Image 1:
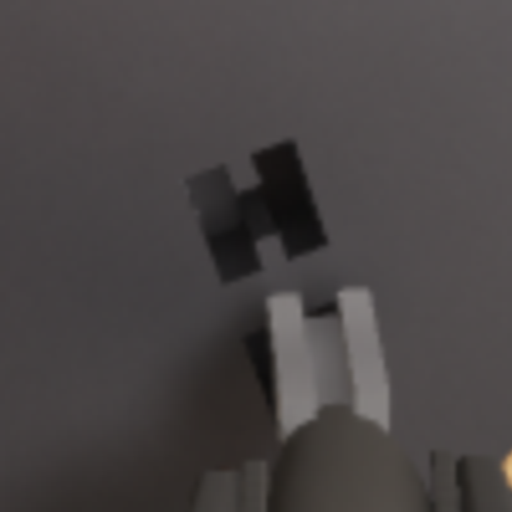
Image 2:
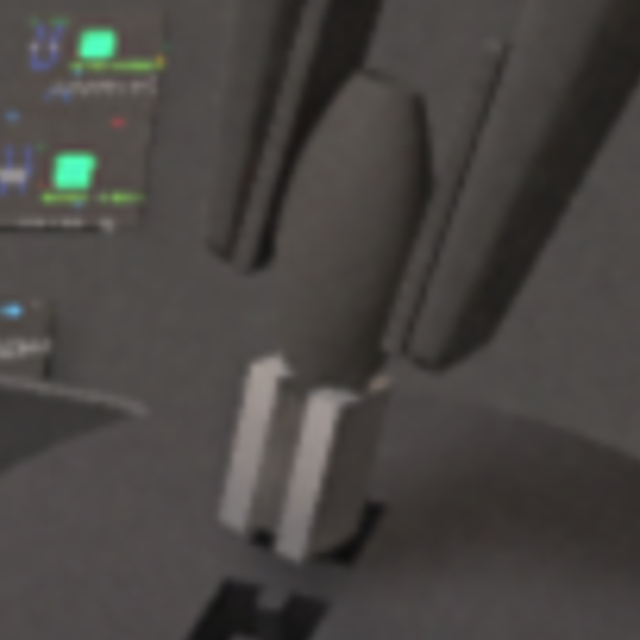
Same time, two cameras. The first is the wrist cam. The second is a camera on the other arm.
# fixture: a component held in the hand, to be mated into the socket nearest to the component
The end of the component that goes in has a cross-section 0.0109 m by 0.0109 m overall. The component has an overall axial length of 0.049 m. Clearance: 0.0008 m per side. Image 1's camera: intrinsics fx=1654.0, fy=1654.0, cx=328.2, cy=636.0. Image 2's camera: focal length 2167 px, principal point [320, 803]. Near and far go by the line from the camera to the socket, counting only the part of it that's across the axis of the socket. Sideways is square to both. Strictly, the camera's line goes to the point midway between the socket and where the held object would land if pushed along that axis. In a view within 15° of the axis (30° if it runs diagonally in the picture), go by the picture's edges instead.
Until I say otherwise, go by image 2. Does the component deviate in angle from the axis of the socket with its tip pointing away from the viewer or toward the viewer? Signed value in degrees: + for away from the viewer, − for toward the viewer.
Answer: -9

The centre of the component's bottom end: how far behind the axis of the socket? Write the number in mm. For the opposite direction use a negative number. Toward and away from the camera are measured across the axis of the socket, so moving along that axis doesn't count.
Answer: -3.3

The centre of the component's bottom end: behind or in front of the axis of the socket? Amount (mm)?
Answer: In front, 3.3 mm

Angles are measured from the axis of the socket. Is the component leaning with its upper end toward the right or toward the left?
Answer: Its upper end is leaning toward the right.

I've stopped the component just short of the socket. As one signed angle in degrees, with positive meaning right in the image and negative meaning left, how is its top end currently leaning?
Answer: 12°

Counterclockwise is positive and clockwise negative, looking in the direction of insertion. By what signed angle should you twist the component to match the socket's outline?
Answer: +15°

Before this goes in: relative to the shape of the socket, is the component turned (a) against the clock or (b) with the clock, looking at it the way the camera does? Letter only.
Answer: b

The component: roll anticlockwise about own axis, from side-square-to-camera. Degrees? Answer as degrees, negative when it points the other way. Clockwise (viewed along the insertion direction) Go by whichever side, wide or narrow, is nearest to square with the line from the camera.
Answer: -29

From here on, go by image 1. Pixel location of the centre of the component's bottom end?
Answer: [319, 331]

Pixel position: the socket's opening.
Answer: [311, 365]

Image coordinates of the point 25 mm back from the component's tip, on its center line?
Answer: [343, 480]

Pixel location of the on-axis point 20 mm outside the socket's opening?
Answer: [343, 441]

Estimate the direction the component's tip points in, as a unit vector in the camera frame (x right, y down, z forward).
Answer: [-0.10, -0.72, 0.68]

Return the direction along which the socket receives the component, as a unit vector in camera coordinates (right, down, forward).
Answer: [-0.17, -0.53, 0.83]

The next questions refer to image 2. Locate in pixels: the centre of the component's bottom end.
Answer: [287, 528]

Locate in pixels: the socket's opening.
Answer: [318, 524]

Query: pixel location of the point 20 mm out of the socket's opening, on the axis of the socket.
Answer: [319, 367]

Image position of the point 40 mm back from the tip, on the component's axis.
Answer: [369, 173]

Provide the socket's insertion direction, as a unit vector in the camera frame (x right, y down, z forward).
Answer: [-0.01, 0.73, 0.69]

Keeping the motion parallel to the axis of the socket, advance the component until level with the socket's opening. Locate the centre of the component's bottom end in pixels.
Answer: [287, 542]

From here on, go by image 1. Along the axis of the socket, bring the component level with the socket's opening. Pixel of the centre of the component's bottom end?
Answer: [316, 325]

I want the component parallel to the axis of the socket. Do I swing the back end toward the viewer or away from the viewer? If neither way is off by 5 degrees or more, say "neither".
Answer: Toward
